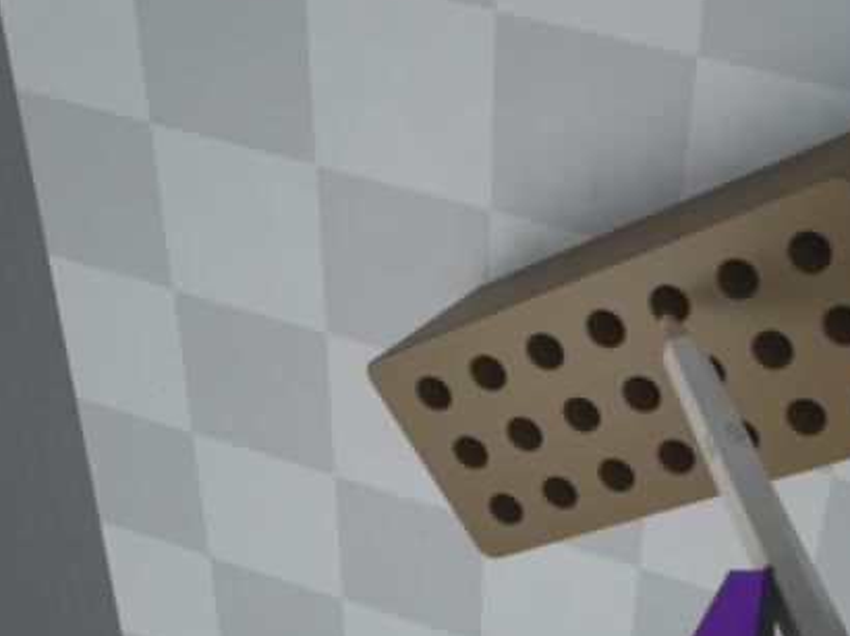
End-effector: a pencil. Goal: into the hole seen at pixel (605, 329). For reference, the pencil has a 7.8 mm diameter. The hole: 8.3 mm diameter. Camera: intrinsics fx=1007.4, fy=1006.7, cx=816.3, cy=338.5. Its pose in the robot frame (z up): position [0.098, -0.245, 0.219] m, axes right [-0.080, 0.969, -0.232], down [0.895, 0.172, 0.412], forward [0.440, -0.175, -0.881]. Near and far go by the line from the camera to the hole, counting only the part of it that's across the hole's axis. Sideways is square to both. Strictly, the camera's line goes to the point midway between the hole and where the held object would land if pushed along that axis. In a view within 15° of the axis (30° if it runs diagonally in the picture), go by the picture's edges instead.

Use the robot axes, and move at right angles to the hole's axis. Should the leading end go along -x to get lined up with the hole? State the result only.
no

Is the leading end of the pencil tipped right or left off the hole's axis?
left

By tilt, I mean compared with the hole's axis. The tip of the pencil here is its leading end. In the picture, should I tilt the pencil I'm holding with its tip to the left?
No

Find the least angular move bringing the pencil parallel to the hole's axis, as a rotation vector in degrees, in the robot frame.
[34, -4, 0]

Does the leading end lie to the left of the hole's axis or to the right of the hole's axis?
right

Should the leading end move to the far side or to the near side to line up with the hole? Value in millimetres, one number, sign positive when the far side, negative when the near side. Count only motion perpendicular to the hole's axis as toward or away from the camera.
14.9

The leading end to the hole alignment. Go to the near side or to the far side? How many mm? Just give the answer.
far side, 14.9 mm

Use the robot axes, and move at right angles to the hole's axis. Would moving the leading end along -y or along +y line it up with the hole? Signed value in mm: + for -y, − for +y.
13.4

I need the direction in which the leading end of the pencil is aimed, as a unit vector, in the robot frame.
[-0.07, -0.56, -0.83]
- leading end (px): (662, 309)
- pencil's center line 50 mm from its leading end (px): (732, 458)
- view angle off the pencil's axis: 31.4°
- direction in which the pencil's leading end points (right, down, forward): [-0.34, -0.50, 0.80]
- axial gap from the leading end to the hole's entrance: 2.8 mm
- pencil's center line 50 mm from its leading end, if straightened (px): (543, 434)
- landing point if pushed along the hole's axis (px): (667, 303)
